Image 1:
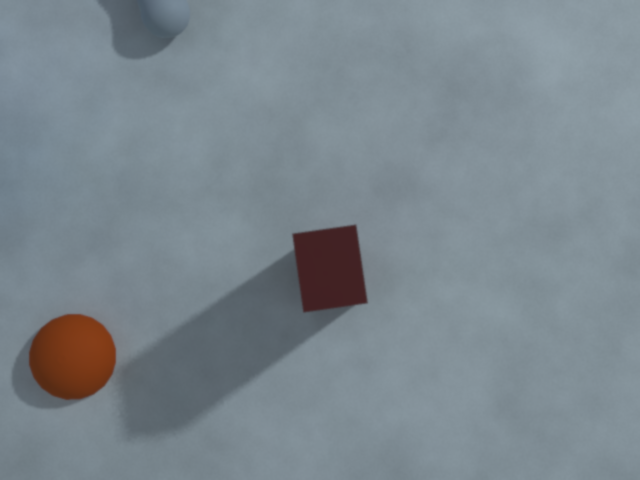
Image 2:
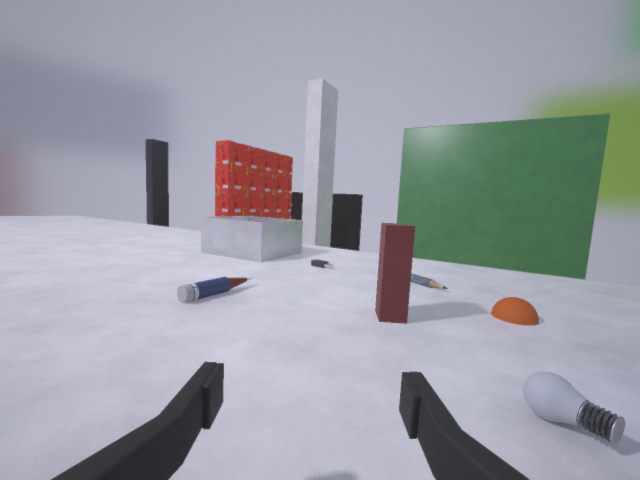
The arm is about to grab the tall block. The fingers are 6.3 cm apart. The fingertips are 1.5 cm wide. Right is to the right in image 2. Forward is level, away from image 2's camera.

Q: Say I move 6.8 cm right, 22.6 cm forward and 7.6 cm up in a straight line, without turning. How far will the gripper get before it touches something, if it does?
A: All the way
